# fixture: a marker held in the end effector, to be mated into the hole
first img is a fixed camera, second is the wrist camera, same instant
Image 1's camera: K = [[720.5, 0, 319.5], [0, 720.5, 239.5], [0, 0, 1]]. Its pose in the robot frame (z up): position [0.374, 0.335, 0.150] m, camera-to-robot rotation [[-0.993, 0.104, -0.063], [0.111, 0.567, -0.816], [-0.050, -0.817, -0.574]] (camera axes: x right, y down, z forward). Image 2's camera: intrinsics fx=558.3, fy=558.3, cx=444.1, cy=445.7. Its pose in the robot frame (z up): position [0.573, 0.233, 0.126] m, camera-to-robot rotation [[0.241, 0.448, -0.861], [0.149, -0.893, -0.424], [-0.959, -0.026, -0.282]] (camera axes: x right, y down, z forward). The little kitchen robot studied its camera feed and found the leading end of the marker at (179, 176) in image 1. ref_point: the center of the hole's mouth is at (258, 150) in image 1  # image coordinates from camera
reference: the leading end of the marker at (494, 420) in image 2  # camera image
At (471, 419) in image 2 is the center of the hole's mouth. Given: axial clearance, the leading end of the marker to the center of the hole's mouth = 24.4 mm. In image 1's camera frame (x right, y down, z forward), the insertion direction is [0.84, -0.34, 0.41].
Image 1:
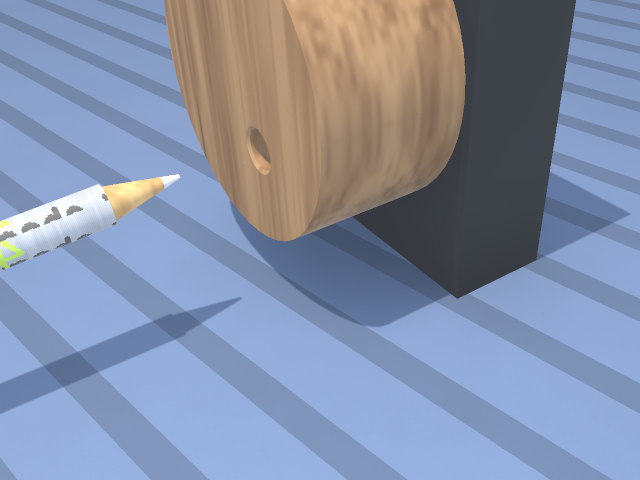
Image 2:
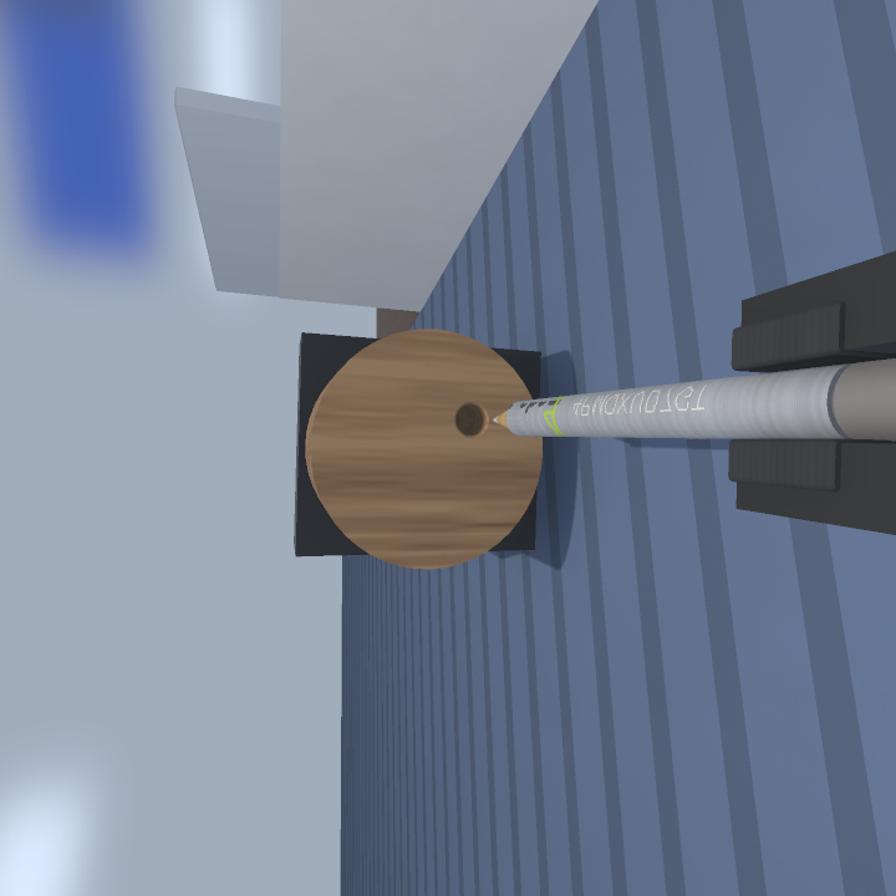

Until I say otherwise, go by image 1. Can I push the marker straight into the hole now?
Not yet. Tilt the marker's back end 3 deg toward the top of the picture and 2 deg nearer to the camera, pivoting on its leading end. Move the marker 1 mm nearer to the camera. Then slide it straight in.
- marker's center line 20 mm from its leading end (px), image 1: (110, 203)
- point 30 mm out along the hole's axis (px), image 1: (161, 182)
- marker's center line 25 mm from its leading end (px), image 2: (527, 418)
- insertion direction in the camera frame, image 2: [-0.28, -0.01, 0.96]
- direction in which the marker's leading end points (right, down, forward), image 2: [-0.34, -0.02, 0.94]
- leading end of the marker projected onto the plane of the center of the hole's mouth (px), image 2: (472, 421)
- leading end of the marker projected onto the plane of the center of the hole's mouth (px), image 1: (257, 150)
